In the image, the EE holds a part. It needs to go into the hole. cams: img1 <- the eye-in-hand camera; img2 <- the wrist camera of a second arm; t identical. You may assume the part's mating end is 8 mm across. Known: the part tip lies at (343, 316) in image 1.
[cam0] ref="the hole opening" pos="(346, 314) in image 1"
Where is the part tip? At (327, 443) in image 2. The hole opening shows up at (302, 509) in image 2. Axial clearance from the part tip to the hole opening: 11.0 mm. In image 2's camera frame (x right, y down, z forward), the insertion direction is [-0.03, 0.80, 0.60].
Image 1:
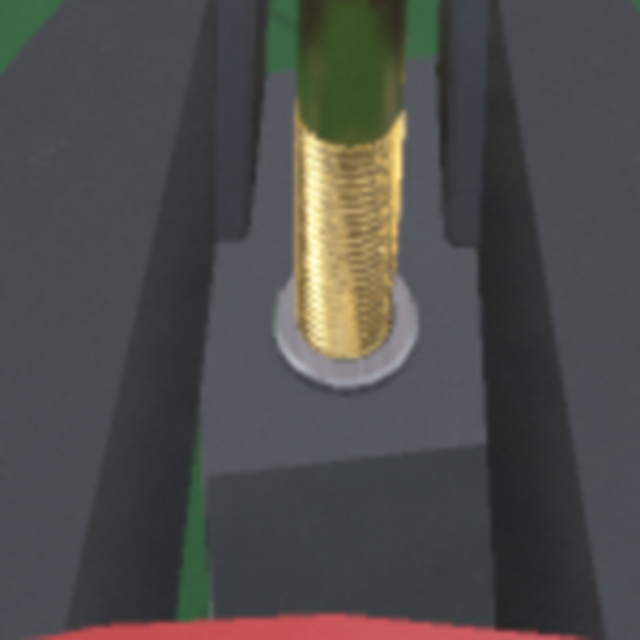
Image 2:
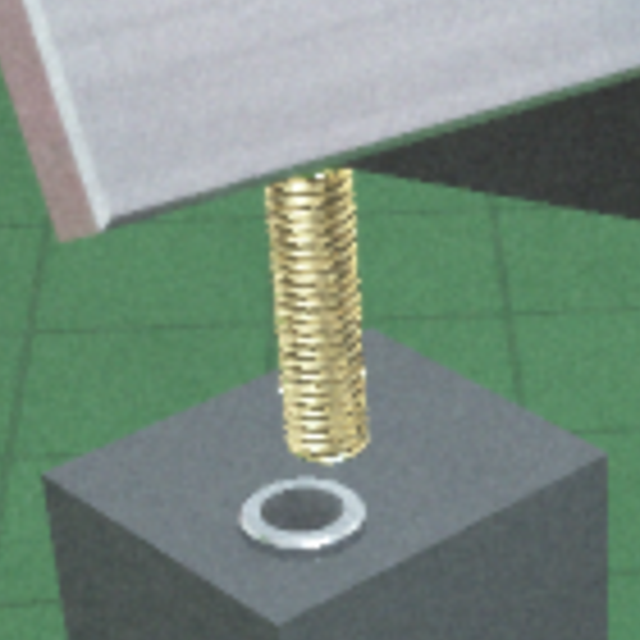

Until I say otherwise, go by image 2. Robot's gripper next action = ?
Shift the part 0.30 cm to the left and 0.57 cm away from the viewer. Then slide it straight in.
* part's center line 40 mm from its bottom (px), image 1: (351, 12)
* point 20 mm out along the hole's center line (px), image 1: (349, 182)
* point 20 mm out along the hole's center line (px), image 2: (287, 332)
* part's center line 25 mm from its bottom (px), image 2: (310, 205)
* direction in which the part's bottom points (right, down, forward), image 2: [-0.03, 0.80, 0.60]
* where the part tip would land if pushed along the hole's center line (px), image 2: (334, 538)
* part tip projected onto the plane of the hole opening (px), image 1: (341, 386)
